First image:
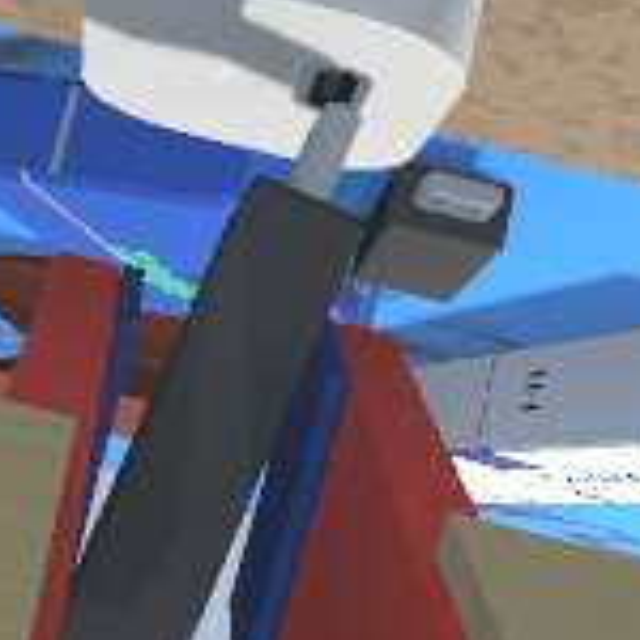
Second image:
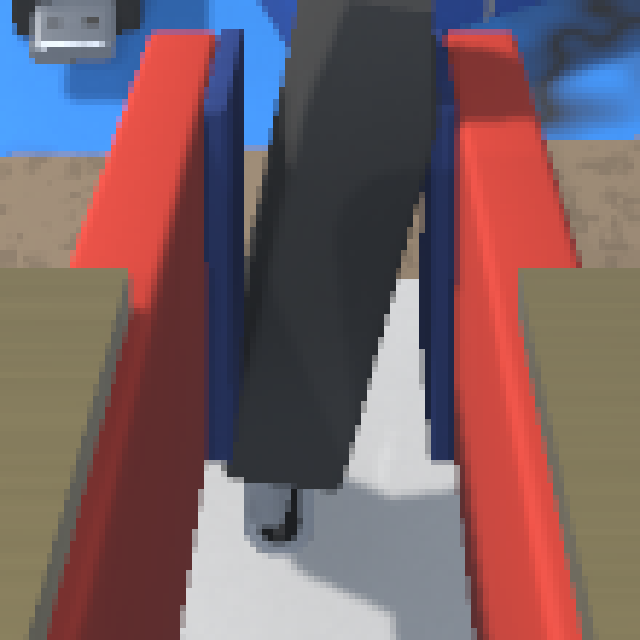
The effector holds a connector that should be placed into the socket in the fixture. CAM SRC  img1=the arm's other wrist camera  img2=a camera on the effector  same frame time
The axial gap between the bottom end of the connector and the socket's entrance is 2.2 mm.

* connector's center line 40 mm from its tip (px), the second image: (375, 13)
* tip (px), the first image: (336, 120)
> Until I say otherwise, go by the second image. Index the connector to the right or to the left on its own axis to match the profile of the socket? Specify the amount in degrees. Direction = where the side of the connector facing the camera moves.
right, 2°
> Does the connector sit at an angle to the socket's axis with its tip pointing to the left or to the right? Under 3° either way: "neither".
left
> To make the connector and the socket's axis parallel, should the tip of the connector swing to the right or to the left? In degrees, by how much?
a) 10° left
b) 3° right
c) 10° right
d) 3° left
c
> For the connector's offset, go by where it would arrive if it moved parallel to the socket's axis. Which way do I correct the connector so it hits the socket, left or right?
right
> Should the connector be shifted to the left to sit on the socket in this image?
No
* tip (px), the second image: (268, 475)
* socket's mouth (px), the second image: (279, 487)
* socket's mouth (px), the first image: (332, 90)
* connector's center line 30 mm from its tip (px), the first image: (153, 548)
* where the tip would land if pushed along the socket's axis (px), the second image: (268, 496)
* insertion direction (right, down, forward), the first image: [0.23, -0.95, 0.21]
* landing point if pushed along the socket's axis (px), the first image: (344, 90)
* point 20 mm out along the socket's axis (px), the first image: (265, 383)
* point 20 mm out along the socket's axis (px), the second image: (272, 279)
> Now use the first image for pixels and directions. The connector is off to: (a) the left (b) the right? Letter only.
b
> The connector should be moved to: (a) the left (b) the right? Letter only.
a
